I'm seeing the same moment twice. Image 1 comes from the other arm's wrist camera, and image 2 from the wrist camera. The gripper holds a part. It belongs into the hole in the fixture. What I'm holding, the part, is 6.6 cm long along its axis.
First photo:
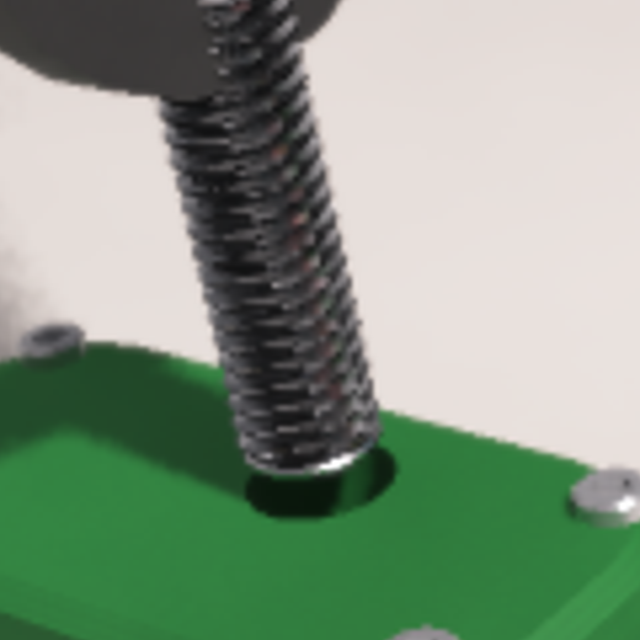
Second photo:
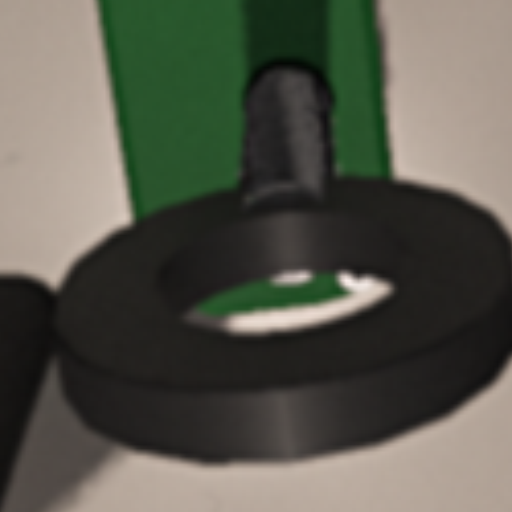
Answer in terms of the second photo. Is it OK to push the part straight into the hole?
Yes. It's lined up and straight, so push it straight in.
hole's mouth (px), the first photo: (321, 479)
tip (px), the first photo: (313, 443)
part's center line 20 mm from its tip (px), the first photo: (251, 177)
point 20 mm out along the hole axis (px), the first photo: (261, 217)
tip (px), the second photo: (288, 109)
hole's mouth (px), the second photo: (288, 101)
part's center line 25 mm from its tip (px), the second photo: (287, 197)
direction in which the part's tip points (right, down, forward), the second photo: [0.00, -0.24, 0.97]
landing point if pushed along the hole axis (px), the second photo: (288, 101)
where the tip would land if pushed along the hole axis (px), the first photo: (321, 479)
